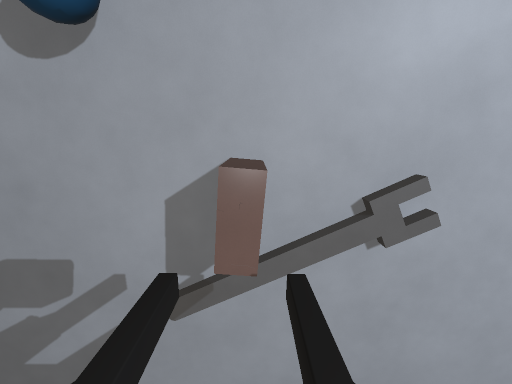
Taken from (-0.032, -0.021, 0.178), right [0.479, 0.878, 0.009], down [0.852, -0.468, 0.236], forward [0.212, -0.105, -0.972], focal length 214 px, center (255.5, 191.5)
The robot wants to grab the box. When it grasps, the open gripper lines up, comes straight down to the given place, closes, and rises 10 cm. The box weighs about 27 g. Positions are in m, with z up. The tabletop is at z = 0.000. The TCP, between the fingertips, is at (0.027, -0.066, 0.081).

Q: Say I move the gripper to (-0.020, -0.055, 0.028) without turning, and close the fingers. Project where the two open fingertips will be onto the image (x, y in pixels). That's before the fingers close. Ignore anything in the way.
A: (180, 179) and (259, 180)

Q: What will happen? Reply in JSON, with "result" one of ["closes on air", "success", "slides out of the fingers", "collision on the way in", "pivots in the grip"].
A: {"result": "collision on the way in"}

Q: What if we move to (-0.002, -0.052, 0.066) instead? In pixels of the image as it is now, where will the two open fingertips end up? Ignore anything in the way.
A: (180, 216) and (282, 217)

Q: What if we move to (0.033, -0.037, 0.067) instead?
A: (234, 255) and (331, 256)
